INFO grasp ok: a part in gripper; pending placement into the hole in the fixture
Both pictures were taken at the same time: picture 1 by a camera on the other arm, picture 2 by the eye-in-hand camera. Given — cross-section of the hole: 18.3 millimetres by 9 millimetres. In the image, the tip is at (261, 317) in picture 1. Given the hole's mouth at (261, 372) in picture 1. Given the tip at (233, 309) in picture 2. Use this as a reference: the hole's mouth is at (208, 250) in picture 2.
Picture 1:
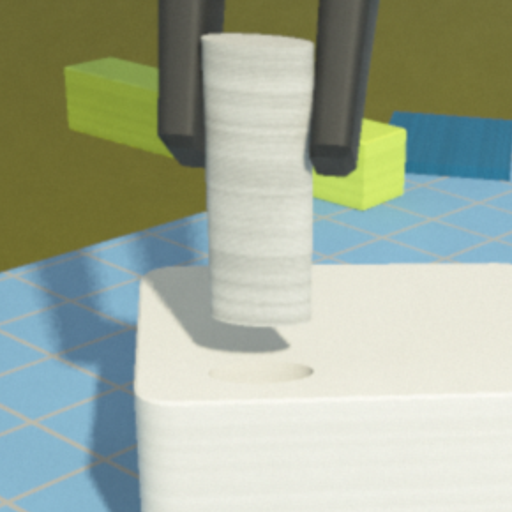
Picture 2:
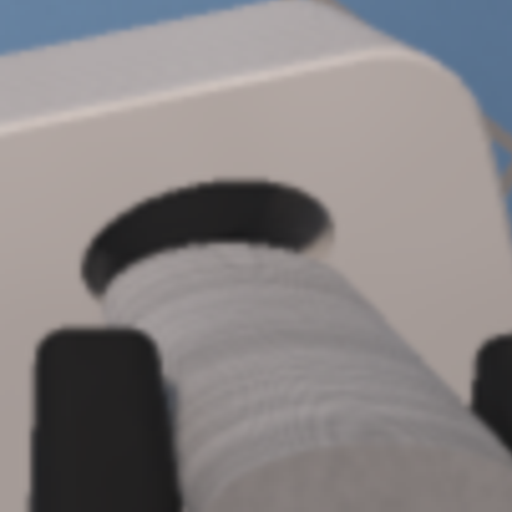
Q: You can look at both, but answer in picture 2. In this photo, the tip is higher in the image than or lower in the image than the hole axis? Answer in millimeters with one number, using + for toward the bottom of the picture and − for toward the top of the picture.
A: 1.8

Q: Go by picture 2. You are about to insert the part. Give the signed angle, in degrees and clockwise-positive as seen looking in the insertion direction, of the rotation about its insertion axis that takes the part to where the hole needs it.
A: -12°

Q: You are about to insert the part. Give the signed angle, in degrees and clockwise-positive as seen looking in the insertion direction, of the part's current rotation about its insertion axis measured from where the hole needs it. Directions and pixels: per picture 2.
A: +12°

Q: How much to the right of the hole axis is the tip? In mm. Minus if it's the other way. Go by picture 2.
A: 0.2

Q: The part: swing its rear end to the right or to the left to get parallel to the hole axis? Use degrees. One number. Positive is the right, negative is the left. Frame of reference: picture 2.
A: 0
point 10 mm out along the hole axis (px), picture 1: (260, 319)
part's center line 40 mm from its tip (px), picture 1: (258, 84)
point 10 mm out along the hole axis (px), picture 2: (229, 280)
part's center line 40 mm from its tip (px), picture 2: (356, 492)
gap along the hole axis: 9.7 mm
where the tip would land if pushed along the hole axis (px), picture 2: (212, 278)
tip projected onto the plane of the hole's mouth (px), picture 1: (261, 367)

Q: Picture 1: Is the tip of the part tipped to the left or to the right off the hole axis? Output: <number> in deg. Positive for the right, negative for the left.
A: 0
